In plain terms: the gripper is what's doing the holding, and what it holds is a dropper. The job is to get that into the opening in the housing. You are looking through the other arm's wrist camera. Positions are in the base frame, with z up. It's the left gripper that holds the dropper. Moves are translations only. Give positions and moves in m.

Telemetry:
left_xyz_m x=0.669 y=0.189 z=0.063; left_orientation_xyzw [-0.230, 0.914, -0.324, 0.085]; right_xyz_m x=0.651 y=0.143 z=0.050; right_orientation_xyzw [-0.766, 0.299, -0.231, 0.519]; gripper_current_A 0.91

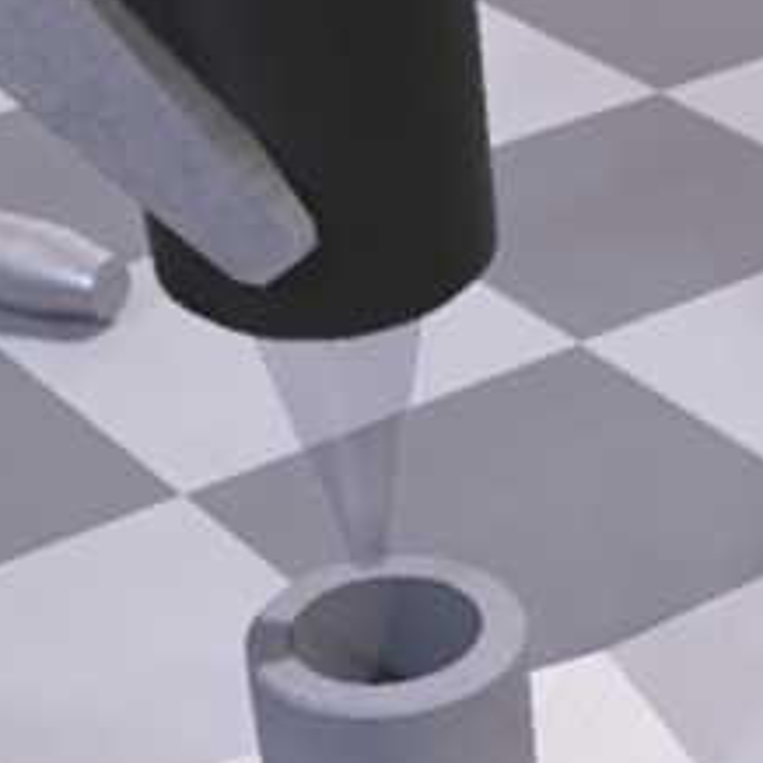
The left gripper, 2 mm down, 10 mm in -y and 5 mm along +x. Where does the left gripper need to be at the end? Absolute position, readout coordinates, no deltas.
x=0.674 y=0.179 z=0.061
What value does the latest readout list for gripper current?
0.91 A
